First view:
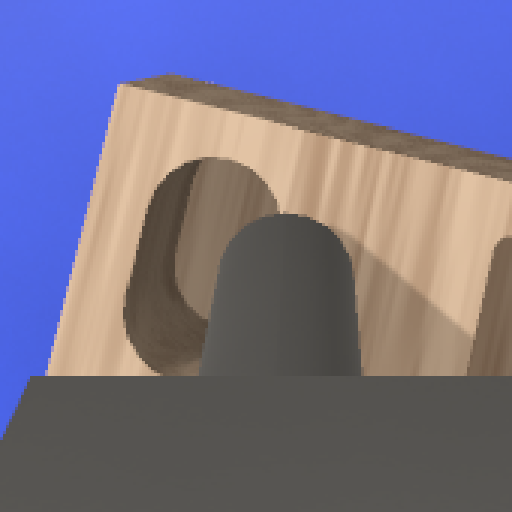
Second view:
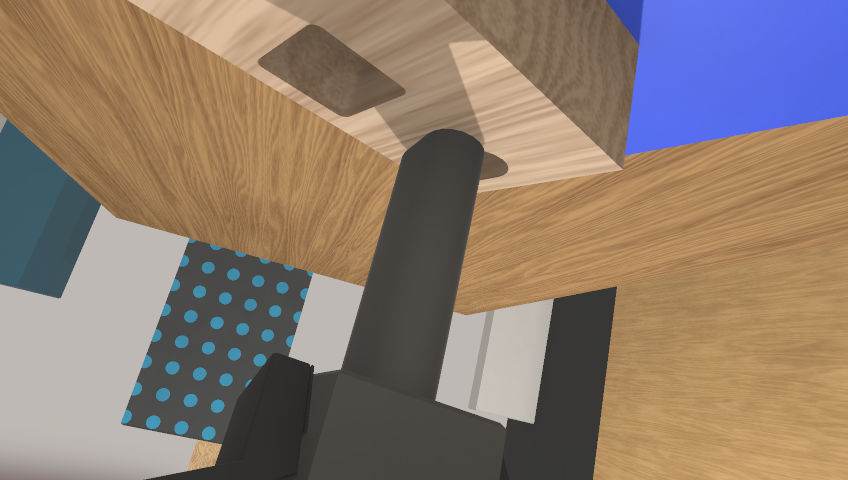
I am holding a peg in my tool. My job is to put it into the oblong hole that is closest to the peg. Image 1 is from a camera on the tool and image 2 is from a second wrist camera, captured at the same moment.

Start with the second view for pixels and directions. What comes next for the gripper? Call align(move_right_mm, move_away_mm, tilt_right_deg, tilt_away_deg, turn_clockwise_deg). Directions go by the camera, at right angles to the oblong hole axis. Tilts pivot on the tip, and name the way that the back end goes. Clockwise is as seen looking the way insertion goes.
align(7.1, 10.8, 0, 10, 13)

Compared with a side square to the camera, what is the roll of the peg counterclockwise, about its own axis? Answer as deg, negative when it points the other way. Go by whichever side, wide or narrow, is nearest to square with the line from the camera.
-27

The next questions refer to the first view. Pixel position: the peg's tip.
[285, 324]

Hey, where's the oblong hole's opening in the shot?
[202, 269]

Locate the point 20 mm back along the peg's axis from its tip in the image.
[282, 385]

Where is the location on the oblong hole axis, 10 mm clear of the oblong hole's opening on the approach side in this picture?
[190, 282]

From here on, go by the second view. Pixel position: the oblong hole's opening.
[464, 167]

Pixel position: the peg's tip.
[441, 157]

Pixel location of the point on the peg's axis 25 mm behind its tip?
[422, 234]

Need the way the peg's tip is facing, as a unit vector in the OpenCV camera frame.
[0.21, -0.87, 0.44]

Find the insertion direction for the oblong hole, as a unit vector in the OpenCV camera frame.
[0.22, -0.94, 0.27]

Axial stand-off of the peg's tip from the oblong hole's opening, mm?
3.7 mm

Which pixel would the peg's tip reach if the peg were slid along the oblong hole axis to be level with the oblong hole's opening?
[444, 146]

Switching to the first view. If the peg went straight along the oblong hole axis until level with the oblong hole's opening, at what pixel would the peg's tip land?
[288, 319]

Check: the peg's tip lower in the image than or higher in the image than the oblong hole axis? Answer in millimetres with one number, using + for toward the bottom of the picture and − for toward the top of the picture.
6.1

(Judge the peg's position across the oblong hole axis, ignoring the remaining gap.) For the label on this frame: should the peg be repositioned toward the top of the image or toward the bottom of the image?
Top
